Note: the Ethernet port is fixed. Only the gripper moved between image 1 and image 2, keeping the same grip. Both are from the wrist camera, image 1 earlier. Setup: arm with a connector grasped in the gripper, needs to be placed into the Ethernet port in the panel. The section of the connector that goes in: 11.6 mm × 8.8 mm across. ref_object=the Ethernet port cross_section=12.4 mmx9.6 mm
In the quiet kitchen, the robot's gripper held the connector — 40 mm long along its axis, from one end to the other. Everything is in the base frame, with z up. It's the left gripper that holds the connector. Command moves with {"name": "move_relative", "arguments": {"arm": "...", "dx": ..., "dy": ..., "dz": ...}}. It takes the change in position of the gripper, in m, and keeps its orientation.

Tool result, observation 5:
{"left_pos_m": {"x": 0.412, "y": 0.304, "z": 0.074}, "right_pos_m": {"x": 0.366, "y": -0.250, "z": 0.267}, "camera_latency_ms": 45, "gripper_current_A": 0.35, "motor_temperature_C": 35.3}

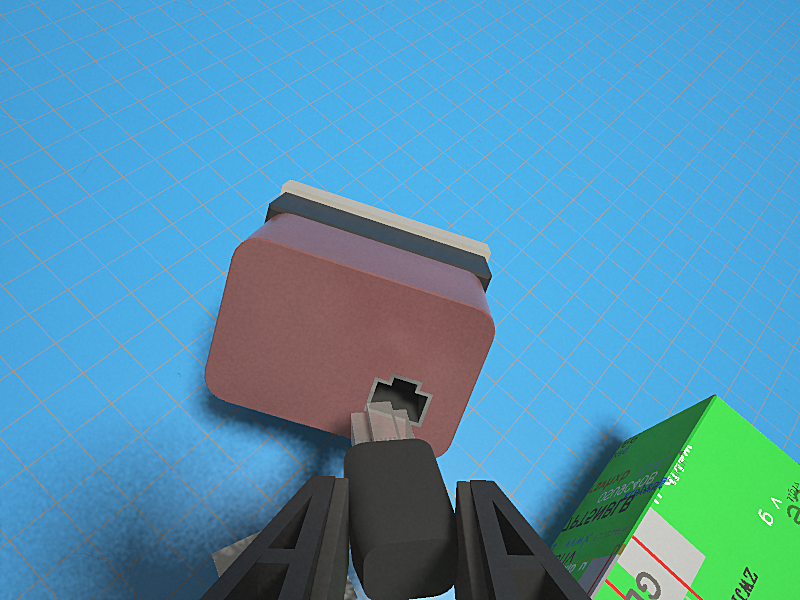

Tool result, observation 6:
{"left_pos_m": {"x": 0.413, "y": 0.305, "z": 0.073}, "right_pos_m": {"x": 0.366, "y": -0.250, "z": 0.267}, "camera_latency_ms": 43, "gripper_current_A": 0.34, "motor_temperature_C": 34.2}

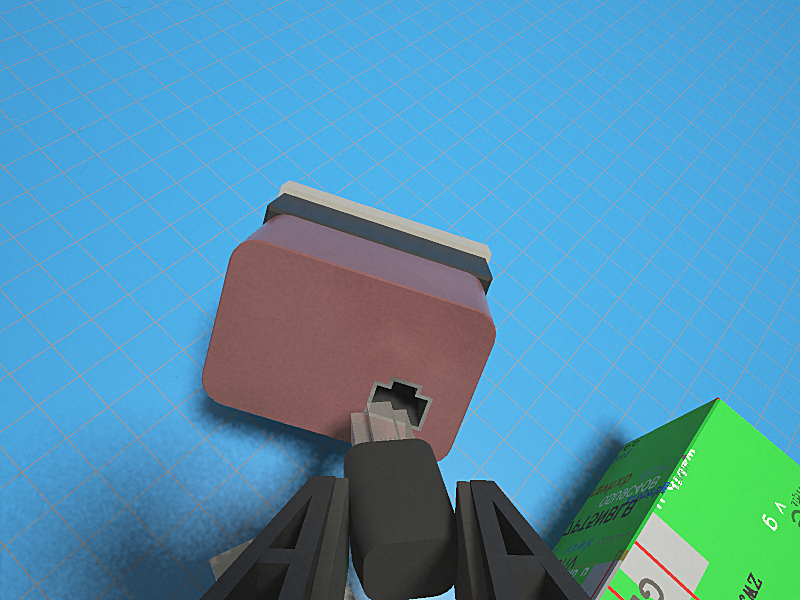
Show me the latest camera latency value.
43 ms
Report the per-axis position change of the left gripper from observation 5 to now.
{"x": 0.001, "y": 0.001, "z": -0.001}
